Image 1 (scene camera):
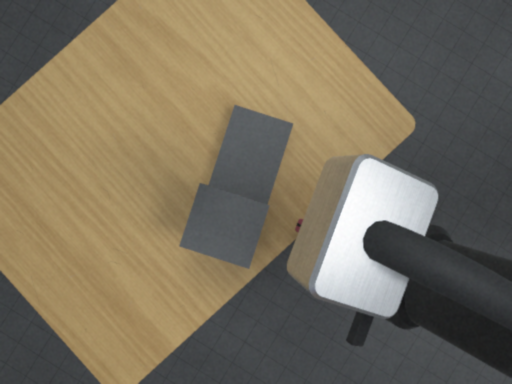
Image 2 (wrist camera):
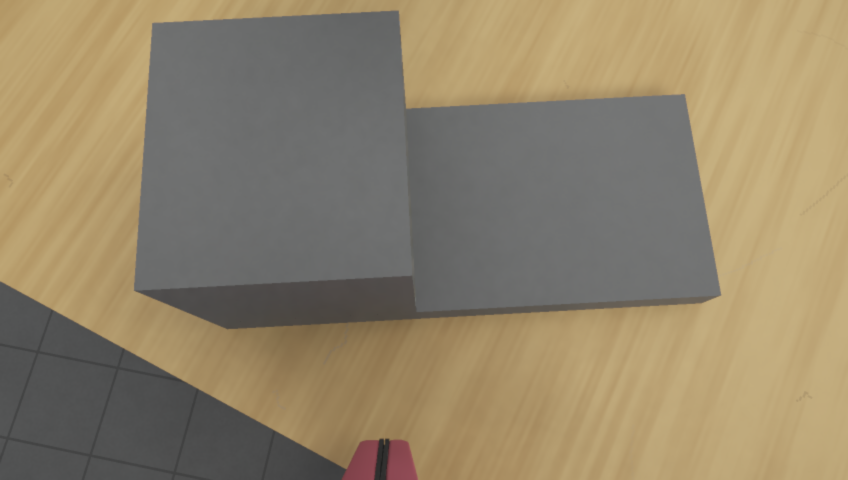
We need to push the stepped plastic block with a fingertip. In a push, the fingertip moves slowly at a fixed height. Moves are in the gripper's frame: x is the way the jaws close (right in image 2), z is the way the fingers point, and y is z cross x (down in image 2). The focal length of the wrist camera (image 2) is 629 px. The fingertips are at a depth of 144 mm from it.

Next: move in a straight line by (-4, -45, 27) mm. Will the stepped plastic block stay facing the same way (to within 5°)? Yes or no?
Yes
